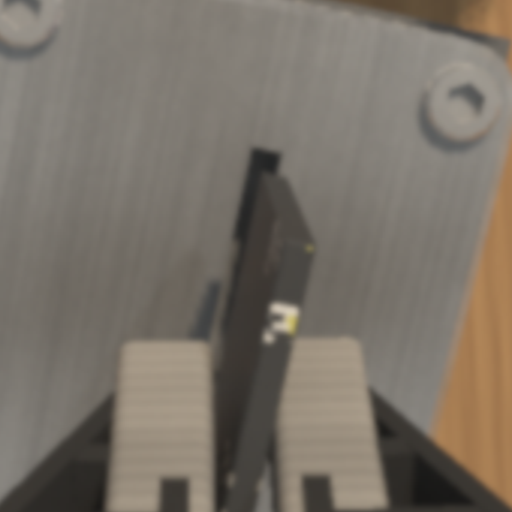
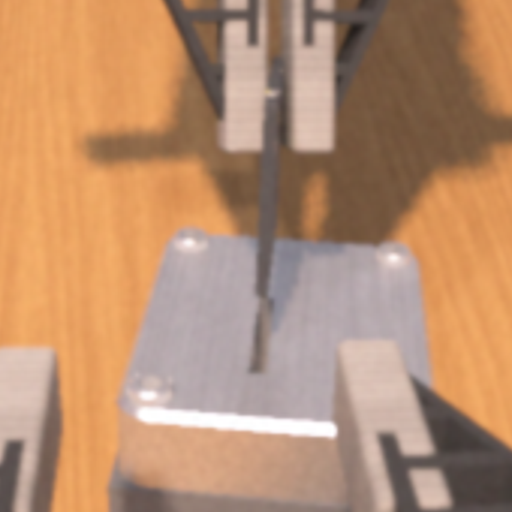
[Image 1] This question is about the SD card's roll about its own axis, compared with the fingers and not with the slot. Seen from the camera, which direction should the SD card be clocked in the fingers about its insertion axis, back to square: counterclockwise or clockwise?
counterclockwise
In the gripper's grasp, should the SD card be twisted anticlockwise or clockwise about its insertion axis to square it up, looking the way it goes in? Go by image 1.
Anticlockwise
